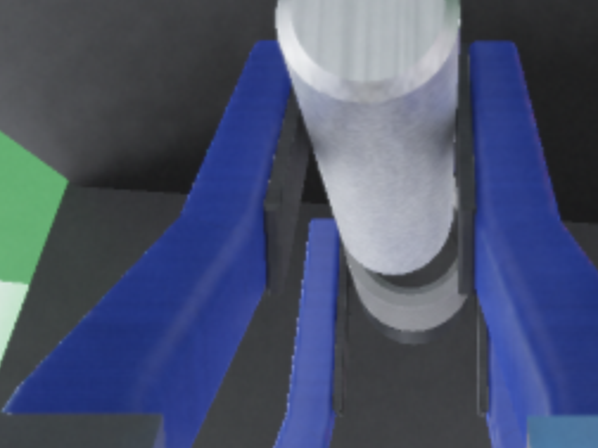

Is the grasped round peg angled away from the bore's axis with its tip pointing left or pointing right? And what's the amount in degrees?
0°
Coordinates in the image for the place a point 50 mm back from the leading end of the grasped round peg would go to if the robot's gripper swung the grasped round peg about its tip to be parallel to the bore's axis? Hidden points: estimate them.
(382, 105)
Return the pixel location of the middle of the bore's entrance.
(411, 231)
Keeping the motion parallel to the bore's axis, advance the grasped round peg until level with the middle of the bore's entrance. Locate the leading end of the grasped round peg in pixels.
(399, 255)
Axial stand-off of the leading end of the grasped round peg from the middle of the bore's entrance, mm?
Unclear when looking along the axis: about 25 to 46 mm. A side view would settle it.
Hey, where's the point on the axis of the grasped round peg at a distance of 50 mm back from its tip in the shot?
(380, 101)
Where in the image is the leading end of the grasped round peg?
(395, 214)
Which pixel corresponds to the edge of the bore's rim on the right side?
(461, 231)
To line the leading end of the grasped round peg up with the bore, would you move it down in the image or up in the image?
Up
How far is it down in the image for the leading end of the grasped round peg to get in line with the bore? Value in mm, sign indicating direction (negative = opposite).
-3.6
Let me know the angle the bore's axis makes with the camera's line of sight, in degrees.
11°
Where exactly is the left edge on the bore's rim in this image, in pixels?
(360, 231)
